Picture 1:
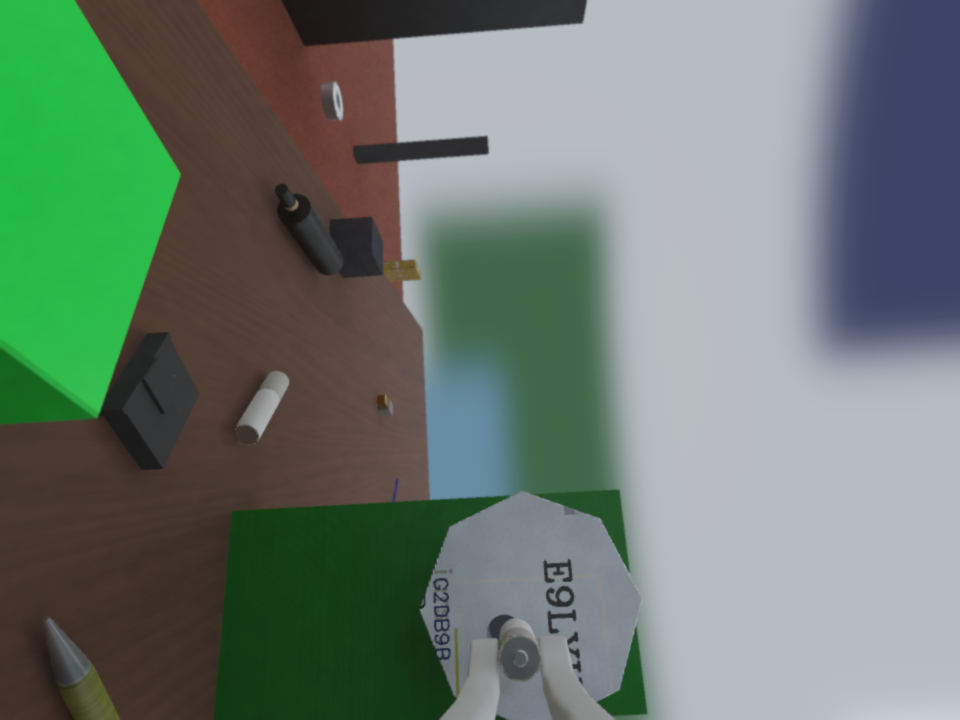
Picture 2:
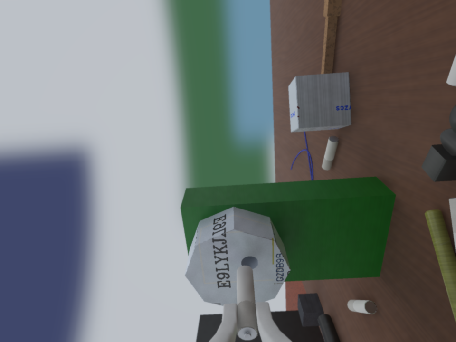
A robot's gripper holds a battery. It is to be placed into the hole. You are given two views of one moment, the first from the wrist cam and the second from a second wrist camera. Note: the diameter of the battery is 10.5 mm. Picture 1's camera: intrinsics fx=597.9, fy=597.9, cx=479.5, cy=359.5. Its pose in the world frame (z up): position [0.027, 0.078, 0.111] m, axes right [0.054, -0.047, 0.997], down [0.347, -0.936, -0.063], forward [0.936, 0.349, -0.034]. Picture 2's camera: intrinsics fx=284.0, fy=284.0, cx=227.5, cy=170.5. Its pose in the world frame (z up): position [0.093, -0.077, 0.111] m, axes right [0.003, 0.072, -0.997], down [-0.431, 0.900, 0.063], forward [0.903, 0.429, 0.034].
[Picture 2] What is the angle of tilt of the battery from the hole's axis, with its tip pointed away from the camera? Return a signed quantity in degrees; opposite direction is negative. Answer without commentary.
+0.7
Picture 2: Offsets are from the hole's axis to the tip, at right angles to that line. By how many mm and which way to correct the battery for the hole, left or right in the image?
3.8 mm right
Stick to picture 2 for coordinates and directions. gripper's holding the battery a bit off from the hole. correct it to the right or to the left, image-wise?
to the right
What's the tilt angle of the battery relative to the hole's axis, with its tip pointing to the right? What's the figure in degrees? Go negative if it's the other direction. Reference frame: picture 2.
+0.9
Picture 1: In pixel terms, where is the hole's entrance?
[504, 633]
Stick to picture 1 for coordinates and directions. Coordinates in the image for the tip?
[516, 636]
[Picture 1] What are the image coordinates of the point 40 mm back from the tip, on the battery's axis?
[519, 655]
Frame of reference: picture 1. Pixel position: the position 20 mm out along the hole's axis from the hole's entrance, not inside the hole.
[503, 640]
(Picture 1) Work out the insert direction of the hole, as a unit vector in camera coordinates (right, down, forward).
[0.05, 0.33, 0.94]
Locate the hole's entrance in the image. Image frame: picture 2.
[249, 262]
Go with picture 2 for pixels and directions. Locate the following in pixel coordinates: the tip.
[244, 271]
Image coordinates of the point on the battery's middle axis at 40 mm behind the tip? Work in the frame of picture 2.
[247, 326]
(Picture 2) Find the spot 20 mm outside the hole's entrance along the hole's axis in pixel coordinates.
[251, 286]
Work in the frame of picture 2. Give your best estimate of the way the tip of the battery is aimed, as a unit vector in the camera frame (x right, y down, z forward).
[0.02, -0.40, 0.91]
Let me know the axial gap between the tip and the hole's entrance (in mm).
7.6 mm
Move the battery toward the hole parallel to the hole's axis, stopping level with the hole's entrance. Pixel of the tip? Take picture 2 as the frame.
[244, 262]
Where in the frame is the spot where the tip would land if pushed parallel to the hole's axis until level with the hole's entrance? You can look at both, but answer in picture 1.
[516, 634]
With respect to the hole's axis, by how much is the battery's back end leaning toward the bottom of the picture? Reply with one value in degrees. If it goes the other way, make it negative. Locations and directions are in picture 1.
+0.7
